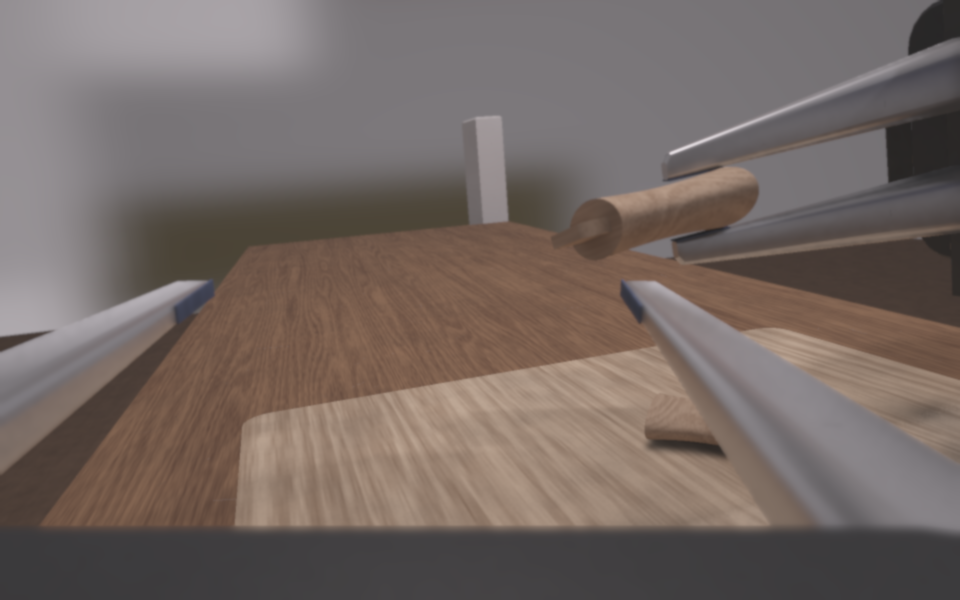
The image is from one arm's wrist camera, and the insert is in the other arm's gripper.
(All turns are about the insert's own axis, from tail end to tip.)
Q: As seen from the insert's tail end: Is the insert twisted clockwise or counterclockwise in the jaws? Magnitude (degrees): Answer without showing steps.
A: 14° clockwise
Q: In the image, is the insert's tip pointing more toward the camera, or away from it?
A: toward
